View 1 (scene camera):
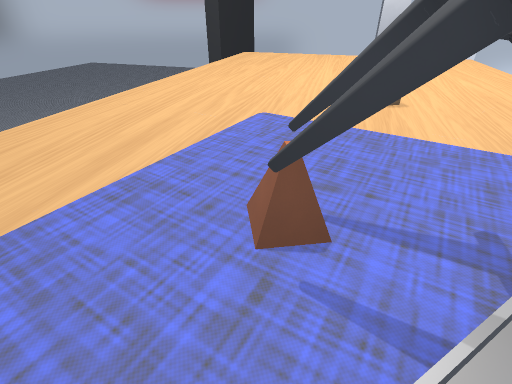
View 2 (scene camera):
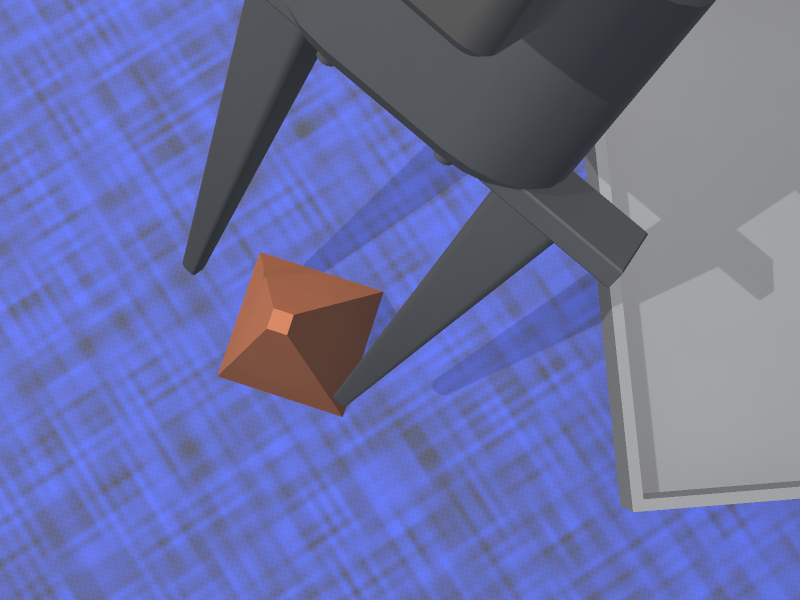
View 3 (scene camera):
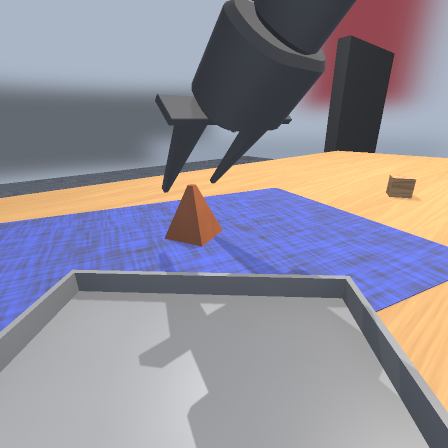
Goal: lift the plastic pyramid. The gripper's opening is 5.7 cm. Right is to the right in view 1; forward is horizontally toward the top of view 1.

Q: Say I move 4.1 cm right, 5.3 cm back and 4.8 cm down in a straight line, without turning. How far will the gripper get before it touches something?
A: All the way
